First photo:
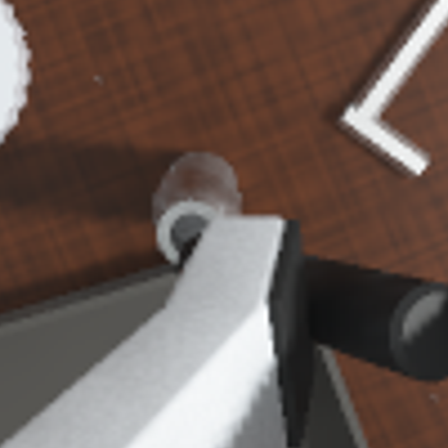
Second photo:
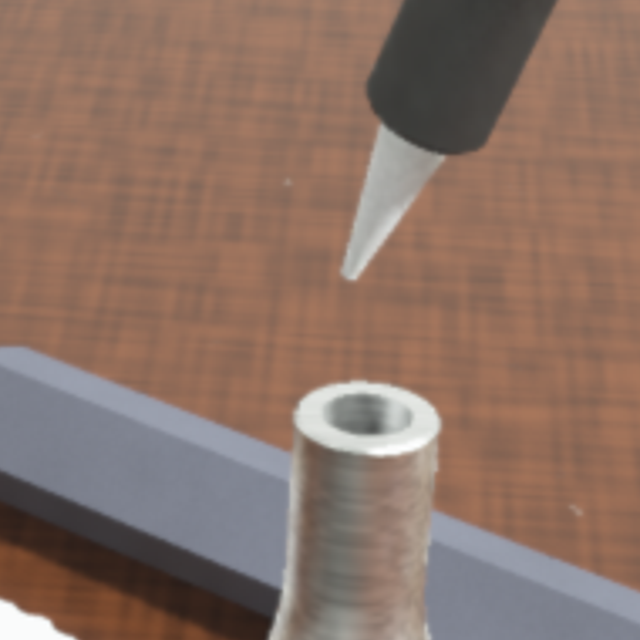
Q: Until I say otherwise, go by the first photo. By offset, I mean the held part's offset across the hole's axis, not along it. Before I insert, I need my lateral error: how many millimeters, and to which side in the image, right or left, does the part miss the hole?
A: 1.9 mm, left
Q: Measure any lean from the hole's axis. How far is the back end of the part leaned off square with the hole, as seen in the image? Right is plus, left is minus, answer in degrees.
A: 20°
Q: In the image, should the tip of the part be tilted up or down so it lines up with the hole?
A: up
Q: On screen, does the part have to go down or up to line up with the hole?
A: Up
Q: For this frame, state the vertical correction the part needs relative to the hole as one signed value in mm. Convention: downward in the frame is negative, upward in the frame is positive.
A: +1.9 mm
